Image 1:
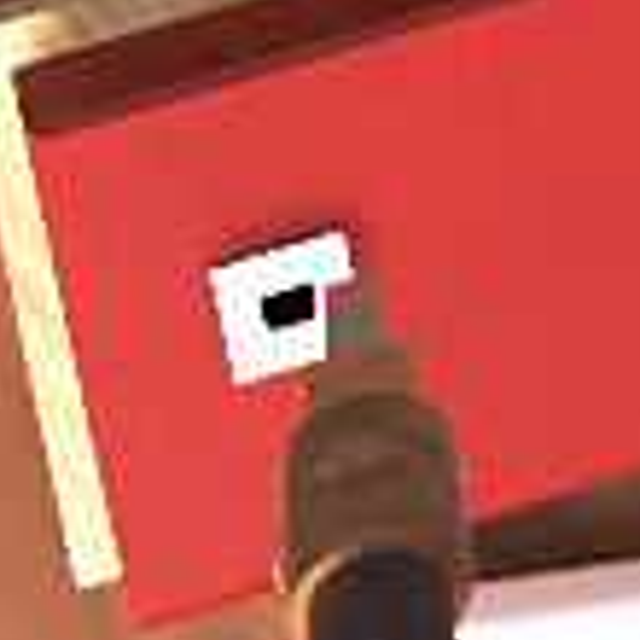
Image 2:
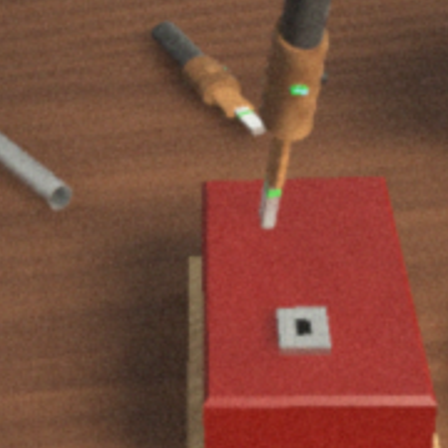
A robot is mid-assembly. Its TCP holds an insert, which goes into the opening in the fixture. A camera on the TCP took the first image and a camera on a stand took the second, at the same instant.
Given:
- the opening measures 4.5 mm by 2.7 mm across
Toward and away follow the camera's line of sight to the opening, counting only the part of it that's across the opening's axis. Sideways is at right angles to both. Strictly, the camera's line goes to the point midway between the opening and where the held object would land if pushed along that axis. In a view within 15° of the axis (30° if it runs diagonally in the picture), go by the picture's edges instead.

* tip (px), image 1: (354, 292)
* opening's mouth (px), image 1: (289, 307)
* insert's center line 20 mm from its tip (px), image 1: (365, 442)
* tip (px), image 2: (266, 220)
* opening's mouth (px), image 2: (303, 327)
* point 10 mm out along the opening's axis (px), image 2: (303, 280)
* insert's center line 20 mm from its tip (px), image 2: (283, 127)
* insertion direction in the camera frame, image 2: [0.09, 0.85, 0.51]
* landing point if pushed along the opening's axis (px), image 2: (268, 316)
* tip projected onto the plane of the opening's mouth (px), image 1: (308, 216)

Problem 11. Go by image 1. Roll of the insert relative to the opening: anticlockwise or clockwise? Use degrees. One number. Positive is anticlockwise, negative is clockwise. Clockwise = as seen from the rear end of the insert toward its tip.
3

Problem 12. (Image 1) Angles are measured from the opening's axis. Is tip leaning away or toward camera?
toward

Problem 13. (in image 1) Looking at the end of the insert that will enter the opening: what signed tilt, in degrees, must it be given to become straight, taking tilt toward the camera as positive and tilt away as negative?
-5°

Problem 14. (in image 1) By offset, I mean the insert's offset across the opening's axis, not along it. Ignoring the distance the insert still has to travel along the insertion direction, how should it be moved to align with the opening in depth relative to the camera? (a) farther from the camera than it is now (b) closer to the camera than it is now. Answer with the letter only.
a

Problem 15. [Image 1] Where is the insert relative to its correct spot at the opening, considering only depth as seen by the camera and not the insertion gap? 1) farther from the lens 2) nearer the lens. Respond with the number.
2
